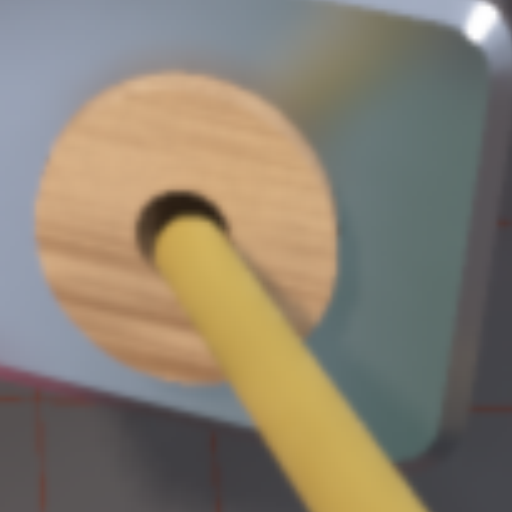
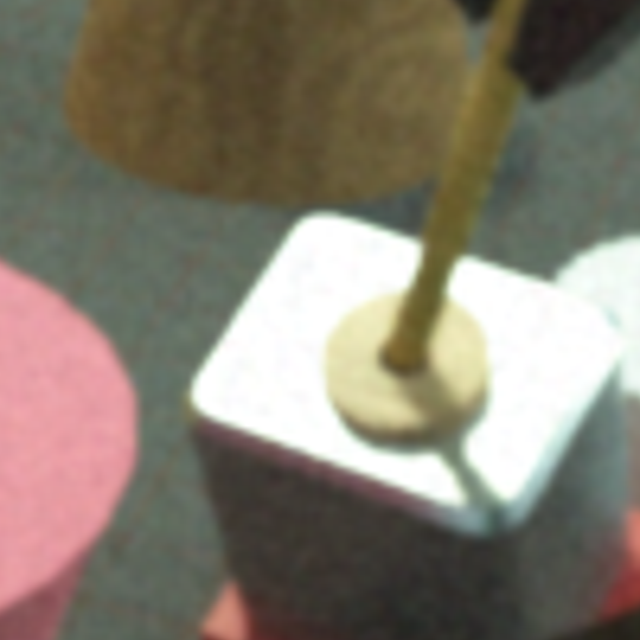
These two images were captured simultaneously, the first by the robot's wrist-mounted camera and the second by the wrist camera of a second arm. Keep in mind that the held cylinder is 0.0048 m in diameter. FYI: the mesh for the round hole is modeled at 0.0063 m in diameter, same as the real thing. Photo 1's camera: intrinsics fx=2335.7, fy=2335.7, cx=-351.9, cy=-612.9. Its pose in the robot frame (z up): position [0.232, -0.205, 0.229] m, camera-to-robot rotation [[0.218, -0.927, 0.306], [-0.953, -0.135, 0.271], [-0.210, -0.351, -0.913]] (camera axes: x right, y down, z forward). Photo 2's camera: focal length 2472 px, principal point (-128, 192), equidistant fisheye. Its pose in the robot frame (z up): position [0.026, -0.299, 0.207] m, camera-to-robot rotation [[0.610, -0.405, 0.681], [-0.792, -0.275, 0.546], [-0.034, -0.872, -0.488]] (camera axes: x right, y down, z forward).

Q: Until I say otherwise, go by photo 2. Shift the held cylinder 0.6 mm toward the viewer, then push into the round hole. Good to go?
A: No. That move goes the wrong way. Swing the held cylinder's back end 16 degrees to the left and 6 degrees away from the viewer, pivoting on its tip. Shift the held cylinder 0.6 mm away from the viewer. Then push it straight in.
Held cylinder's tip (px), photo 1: (191, 254)
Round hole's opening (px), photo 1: (183, 237)
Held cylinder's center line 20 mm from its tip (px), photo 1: (280, 383)
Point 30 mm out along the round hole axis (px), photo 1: (151, 446)
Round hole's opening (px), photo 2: (404, 354)
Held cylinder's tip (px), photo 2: (406, 348)
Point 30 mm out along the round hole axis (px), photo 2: (374, 173)
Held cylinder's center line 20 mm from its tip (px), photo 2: (444, 243)
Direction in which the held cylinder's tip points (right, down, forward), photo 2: [-0.02, 0.59, 0.81]
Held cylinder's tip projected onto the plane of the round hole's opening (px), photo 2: (408, 358)
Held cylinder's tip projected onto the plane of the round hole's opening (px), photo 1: (193, 244)

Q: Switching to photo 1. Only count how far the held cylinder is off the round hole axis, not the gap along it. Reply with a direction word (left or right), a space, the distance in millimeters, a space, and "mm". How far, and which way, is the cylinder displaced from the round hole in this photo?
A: right 0.7 mm
